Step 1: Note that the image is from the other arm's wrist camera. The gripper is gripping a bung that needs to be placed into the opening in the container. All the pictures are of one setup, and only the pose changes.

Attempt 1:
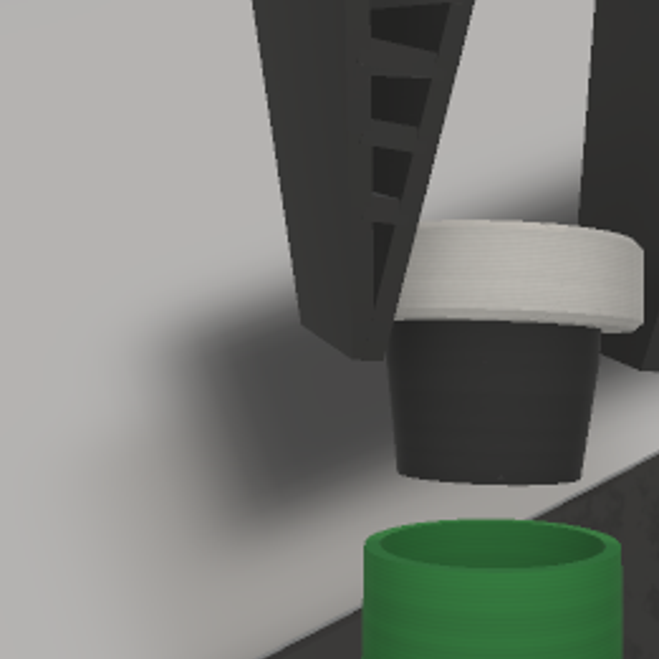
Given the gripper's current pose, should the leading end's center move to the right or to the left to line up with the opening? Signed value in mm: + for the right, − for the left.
+0.5

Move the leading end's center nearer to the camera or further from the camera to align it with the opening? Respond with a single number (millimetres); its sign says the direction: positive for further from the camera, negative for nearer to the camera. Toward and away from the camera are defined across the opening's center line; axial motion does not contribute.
-1.9

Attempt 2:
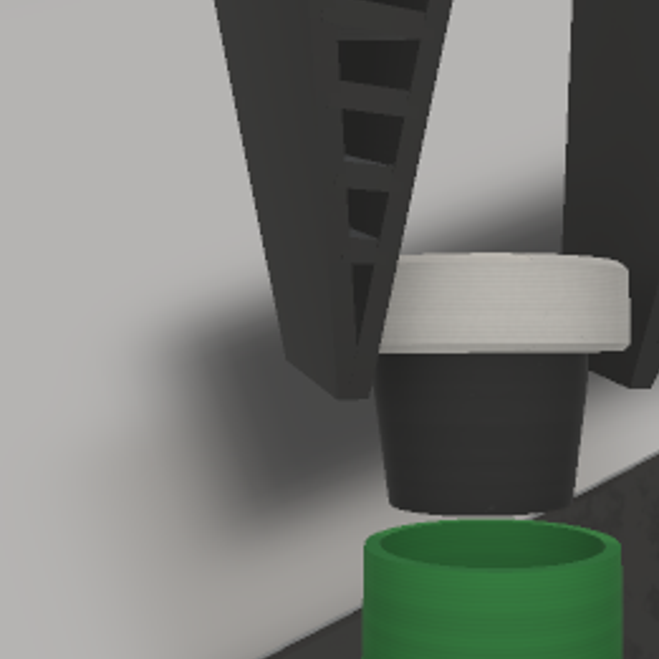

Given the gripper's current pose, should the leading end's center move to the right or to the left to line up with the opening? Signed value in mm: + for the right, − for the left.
+1.4

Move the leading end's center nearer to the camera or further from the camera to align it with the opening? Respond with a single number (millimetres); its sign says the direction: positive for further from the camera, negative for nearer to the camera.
-2.2

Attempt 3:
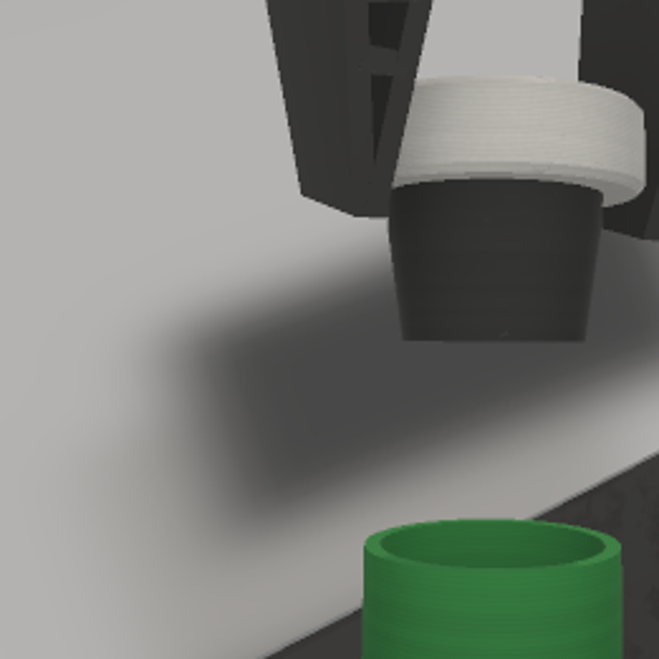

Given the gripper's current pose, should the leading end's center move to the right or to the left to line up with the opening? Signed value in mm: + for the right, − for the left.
0.0

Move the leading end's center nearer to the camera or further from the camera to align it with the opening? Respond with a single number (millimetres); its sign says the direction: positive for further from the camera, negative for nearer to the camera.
0.0

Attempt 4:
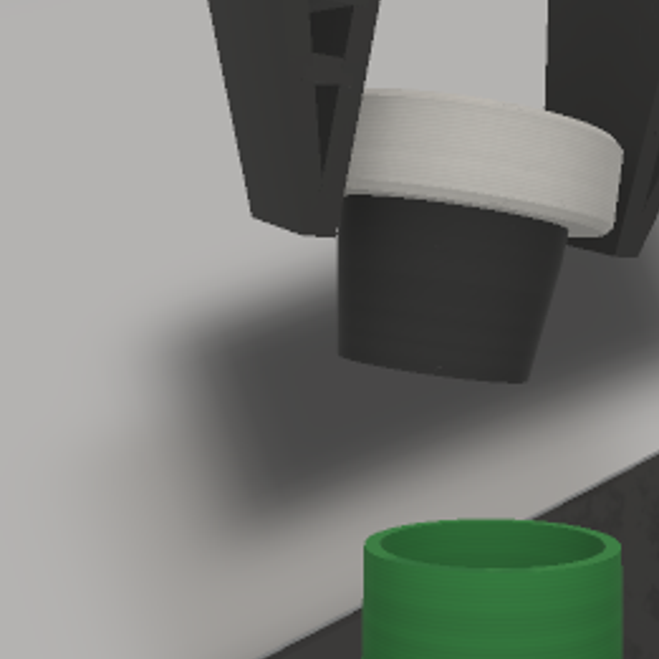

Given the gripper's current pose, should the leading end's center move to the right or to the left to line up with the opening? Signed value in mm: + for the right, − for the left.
+7.4

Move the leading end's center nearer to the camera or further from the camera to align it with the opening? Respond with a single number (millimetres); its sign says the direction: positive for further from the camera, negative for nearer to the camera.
+5.5

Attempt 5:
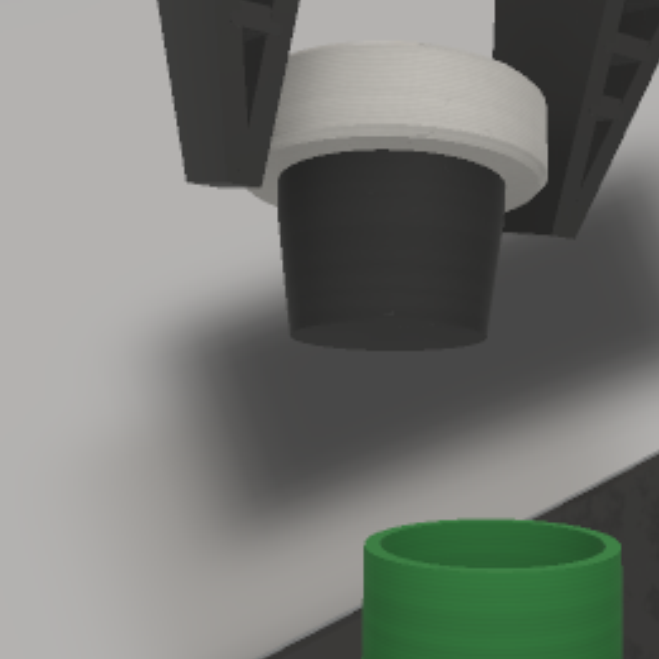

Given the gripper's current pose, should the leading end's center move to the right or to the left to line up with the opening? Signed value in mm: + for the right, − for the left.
+12.6

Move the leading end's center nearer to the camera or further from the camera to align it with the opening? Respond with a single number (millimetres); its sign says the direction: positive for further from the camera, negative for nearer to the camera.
+7.7

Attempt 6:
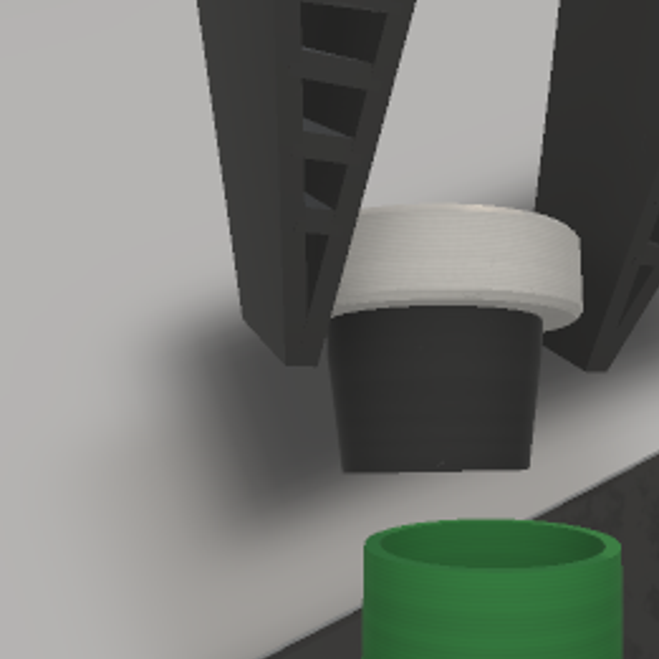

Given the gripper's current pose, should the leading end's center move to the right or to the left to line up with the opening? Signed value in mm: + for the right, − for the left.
+7.0

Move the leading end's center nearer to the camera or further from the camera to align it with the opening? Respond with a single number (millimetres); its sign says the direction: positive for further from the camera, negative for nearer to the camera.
-0.2

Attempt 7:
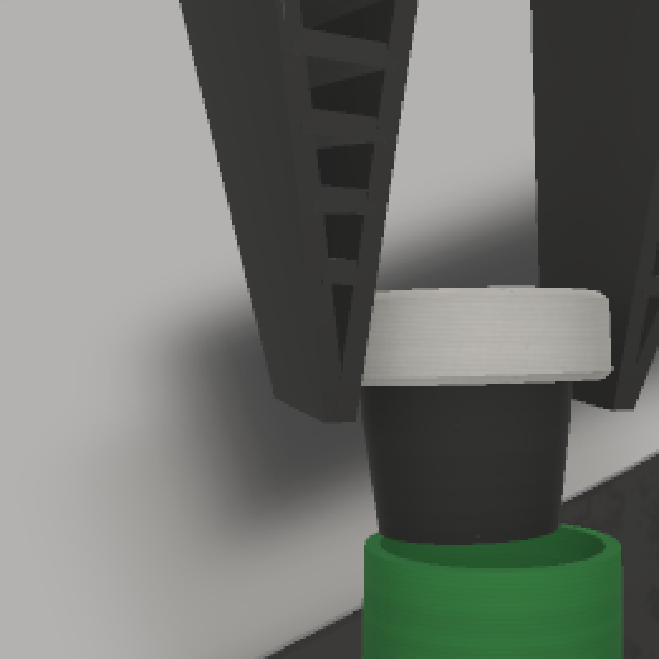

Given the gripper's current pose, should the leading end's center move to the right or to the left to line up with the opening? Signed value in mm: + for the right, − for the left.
+2.9

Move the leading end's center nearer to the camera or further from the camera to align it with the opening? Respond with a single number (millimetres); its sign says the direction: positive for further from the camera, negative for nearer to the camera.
-5.4

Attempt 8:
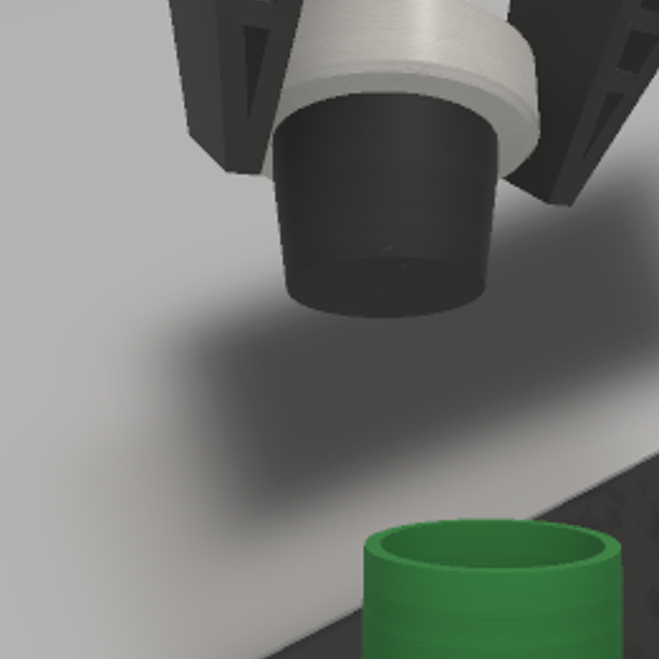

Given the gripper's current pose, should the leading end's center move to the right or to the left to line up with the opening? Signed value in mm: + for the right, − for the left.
+12.9

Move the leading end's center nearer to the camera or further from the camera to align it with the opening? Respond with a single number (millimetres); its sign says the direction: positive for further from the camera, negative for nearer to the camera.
+9.5
